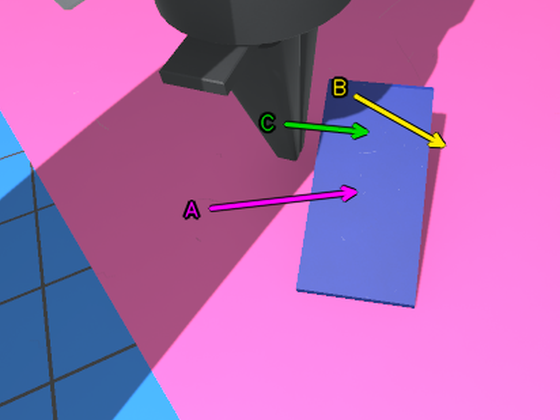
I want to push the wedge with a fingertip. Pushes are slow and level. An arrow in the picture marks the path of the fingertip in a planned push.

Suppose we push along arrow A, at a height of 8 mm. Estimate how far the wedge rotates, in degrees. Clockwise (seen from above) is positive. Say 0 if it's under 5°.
-6
